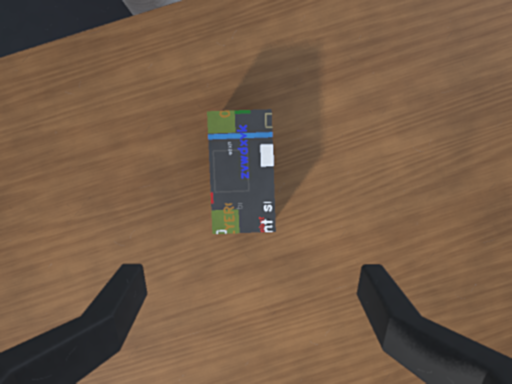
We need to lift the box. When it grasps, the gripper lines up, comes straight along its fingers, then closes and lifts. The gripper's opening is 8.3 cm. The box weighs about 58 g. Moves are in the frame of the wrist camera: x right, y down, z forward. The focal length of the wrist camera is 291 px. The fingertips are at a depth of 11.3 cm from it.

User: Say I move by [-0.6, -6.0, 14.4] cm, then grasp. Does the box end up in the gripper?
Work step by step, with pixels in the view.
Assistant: Open fingertips: [200, 163] and [294, 163]
Their height above the table: 2.3 cm
Way in: clear.
The fingers overlap it by 2.7 cm from their tips.
Width at the pads: 5.1 cm
Once gripped, the pads press on it head-on.
Weight: about 58 g
Center of mass: [242, 172]
The pads can hold that.
Answer: Yes.

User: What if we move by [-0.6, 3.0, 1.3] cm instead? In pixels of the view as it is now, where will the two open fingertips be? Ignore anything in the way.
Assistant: [143, 339] and [334, 339]
